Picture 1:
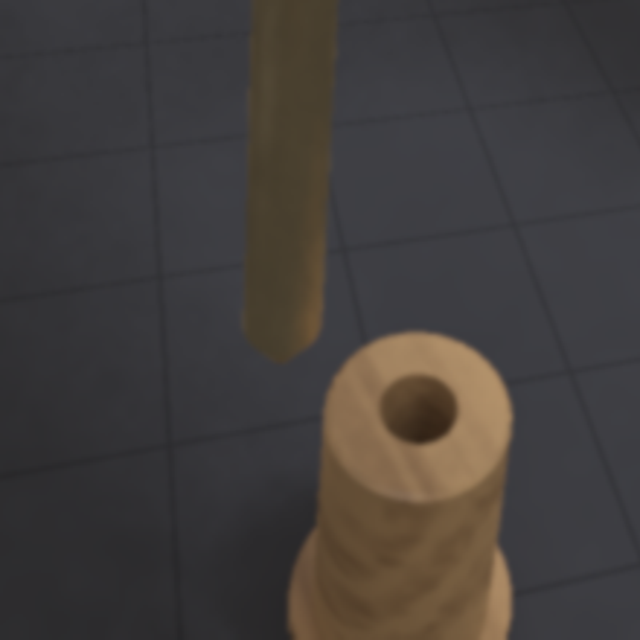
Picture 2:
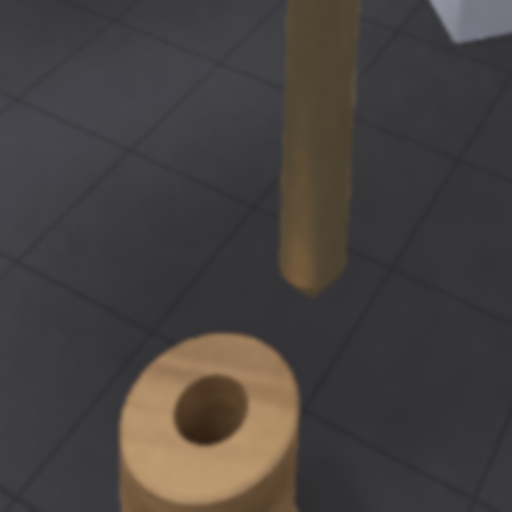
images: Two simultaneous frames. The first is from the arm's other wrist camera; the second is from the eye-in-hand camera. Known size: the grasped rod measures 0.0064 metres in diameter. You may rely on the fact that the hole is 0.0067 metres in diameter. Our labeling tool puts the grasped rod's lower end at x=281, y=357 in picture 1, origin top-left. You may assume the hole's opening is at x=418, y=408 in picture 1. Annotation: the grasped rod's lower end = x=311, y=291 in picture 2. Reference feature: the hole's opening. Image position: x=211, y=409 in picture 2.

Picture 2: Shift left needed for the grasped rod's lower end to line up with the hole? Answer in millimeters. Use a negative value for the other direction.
+9
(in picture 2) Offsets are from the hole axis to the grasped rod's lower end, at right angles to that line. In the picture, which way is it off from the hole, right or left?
right
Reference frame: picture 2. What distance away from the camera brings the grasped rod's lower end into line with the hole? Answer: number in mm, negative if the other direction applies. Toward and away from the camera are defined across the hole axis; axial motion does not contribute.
-8
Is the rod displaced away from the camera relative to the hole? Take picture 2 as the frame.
Yes
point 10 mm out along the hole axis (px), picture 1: x=427, y=316
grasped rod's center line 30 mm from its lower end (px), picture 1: x=292, y=62
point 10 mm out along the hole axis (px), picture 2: x=212, y=327
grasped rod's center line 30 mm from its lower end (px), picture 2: x=322, y=32
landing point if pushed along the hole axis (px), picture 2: x=309, y=325
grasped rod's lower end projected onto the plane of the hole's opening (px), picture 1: x=279, y=397
